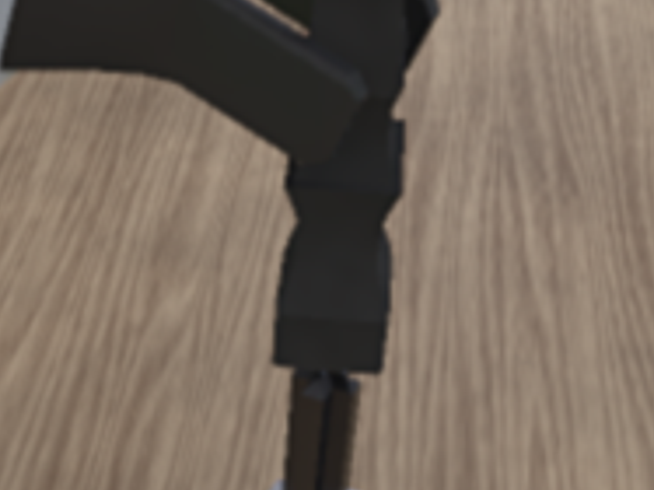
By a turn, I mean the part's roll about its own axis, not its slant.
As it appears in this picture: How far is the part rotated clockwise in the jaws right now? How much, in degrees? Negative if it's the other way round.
-20.3

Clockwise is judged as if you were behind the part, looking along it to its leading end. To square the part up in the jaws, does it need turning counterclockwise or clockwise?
clockwise

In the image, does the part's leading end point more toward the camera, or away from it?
away

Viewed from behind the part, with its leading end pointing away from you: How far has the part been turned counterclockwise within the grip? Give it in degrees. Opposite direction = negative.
20.3
